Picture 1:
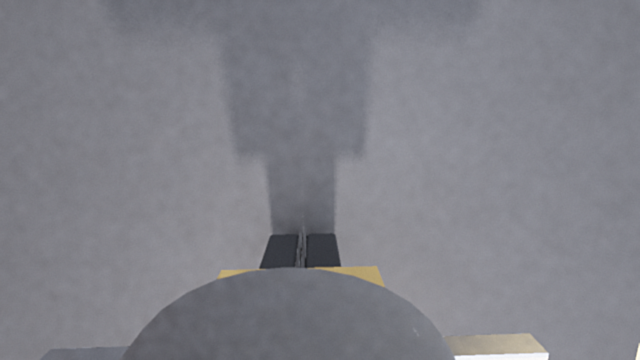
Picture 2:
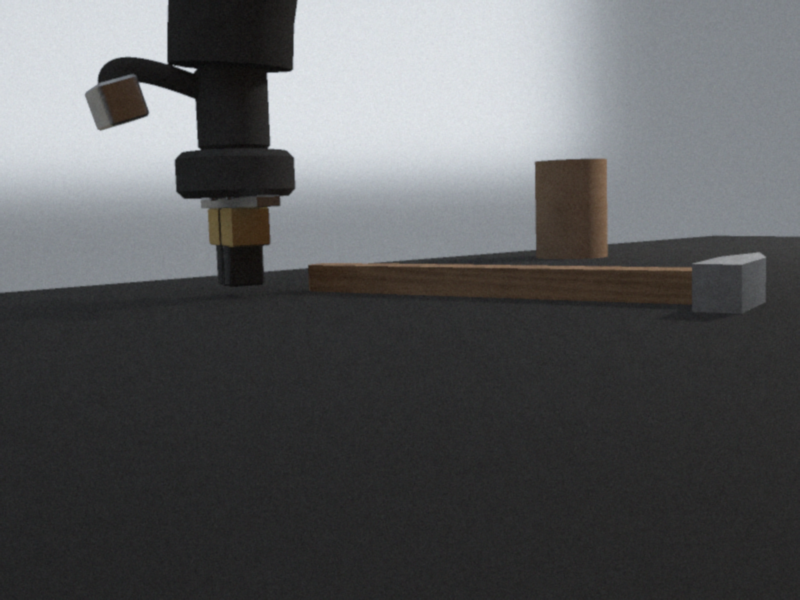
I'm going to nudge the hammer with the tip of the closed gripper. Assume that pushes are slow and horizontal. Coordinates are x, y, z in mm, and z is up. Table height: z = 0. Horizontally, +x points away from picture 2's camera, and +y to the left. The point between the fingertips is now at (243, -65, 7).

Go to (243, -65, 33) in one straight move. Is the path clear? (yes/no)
yes
